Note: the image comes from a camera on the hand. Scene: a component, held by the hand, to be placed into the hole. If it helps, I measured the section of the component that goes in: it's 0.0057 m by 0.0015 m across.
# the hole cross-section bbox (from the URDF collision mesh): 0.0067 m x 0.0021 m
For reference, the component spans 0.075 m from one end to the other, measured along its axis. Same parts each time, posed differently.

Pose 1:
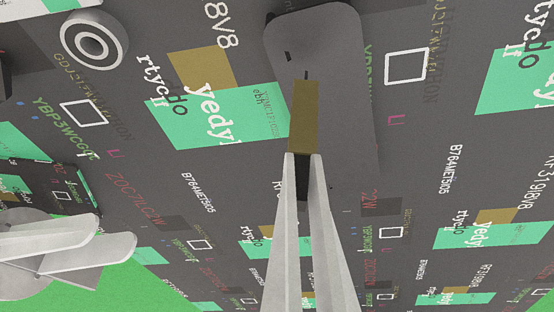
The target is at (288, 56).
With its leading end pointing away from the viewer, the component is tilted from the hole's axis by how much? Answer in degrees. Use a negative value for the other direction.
-1
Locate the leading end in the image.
(306, 74)

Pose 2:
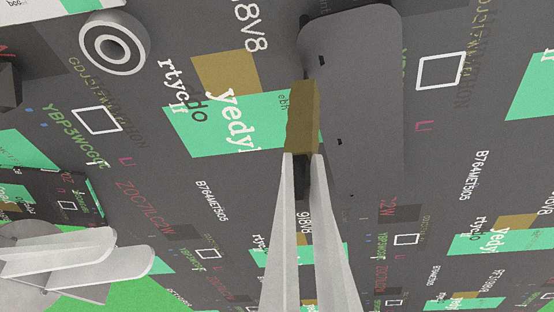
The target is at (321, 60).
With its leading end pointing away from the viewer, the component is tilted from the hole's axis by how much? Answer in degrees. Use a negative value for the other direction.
-1
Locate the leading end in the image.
(306, 74)

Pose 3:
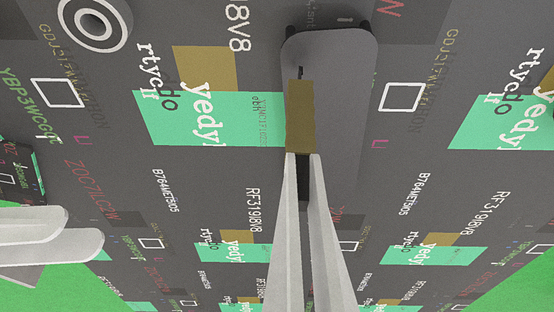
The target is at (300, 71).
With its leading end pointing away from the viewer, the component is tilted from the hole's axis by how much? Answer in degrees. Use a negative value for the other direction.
-1
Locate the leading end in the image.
(299, 74)

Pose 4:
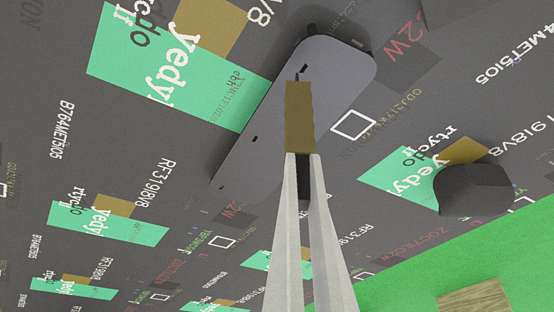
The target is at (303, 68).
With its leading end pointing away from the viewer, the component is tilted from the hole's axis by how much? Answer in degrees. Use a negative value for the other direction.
0
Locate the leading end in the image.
(296, 76)

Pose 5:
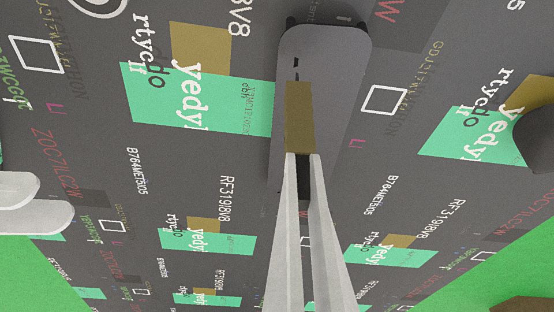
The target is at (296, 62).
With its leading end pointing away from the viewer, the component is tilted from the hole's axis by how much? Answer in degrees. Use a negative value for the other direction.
0
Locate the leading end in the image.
(296, 76)

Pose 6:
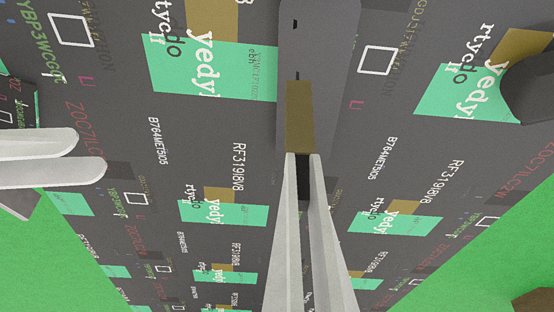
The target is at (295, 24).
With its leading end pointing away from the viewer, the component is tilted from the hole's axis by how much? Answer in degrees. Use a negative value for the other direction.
-1
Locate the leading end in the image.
(297, 75)

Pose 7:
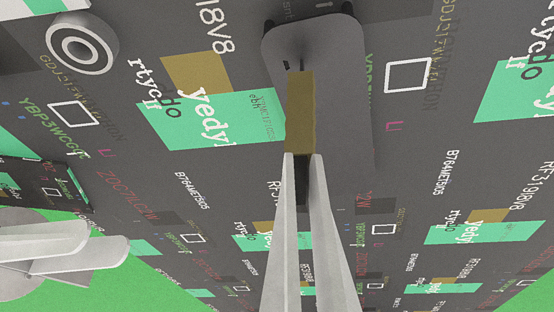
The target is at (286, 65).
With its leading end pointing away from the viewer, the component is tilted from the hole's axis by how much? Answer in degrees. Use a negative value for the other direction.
-5
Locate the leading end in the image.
(302, 63)

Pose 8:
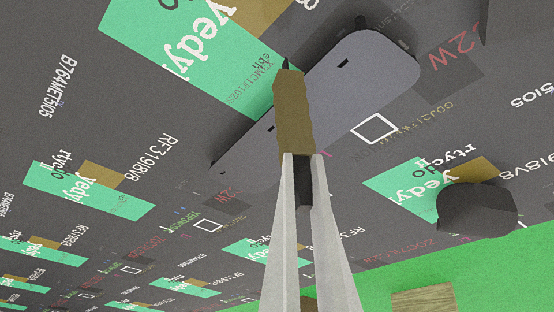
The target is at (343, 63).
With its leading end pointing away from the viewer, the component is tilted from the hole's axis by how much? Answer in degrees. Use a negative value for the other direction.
-8
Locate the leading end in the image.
(284, 61)
